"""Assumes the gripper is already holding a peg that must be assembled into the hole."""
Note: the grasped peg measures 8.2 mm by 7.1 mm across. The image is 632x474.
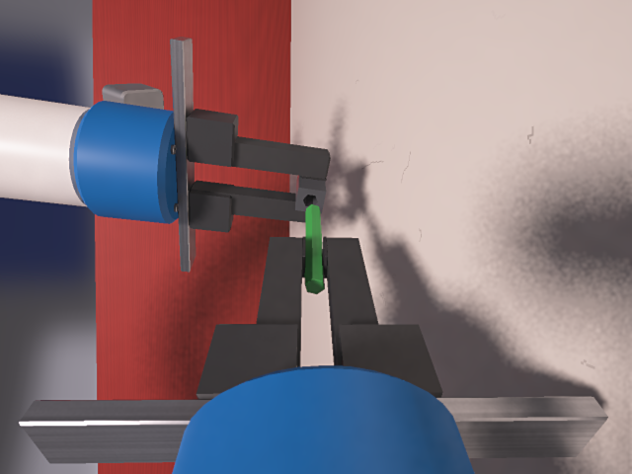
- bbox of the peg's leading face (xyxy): [306, 204, 320, 217]
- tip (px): (313, 210)
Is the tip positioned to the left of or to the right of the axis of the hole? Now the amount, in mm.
right, 1.4 mm
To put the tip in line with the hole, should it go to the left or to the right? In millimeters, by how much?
left, 1.4 mm
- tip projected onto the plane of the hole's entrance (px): (312, 201)
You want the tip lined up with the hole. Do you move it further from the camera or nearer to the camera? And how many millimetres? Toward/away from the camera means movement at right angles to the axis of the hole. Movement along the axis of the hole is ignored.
nearer, 0.6 mm
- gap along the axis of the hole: 10.5 mm
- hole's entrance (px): (310, 200)
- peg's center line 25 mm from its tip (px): (313, 235)
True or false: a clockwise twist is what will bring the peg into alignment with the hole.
False
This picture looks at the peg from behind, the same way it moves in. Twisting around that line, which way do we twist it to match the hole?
Counterclockwise.
